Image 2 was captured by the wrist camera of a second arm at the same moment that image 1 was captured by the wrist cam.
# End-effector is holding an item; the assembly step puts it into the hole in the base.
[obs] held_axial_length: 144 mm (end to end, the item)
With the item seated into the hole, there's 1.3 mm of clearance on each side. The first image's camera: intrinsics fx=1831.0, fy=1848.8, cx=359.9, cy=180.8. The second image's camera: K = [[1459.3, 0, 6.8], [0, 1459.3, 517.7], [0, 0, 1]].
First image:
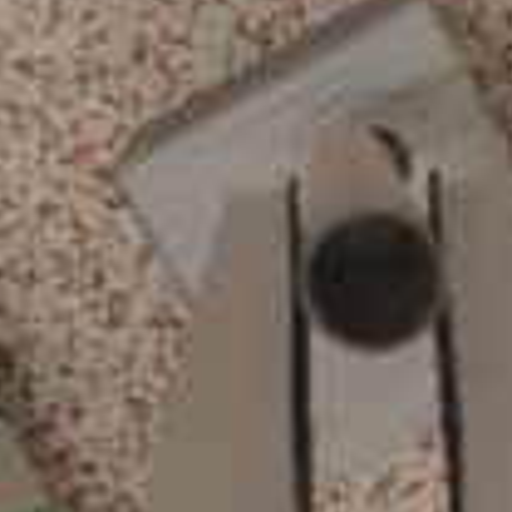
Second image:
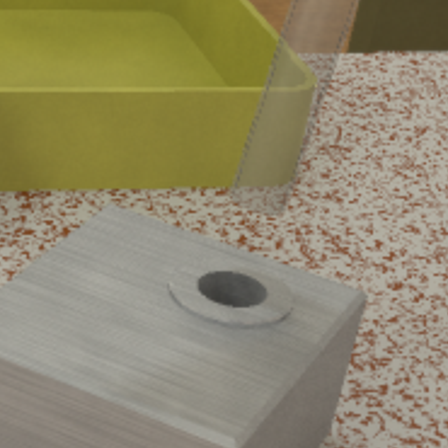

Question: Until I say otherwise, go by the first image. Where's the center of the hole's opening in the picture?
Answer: (370, 168)
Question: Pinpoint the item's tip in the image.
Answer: (345, 154)
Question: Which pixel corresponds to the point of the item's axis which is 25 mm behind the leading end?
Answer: (347, 165)
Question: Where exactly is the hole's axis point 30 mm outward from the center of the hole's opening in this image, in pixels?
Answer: (373, 211)
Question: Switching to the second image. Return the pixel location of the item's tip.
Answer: (257, 201)
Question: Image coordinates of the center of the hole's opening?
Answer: (232, 288)
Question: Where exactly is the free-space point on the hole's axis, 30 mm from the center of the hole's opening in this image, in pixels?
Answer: (263, 141)
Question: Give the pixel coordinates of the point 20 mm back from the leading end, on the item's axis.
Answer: (291, 99)
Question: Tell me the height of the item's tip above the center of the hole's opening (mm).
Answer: 15.3 mm
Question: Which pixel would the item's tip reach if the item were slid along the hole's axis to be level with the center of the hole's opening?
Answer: (241, 273)
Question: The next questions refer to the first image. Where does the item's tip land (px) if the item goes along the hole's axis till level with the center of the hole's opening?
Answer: (344, 134)
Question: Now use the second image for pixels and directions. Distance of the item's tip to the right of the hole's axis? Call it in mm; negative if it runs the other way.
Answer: 1.2
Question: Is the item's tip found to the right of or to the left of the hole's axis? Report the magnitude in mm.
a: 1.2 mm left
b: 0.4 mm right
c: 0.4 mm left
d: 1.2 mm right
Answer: d
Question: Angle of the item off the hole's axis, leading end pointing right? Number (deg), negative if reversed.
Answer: -6.3
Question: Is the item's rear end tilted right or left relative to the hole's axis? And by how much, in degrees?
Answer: right, 6.3°
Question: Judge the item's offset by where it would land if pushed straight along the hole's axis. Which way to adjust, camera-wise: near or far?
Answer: Near.
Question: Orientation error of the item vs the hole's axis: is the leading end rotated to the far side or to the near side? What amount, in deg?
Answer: near side, 4.9°
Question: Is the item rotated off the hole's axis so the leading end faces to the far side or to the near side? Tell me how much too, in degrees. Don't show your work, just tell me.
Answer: near side, 4.9°
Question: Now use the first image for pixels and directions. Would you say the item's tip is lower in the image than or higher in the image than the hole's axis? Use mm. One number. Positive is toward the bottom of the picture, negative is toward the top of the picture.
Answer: -5.4
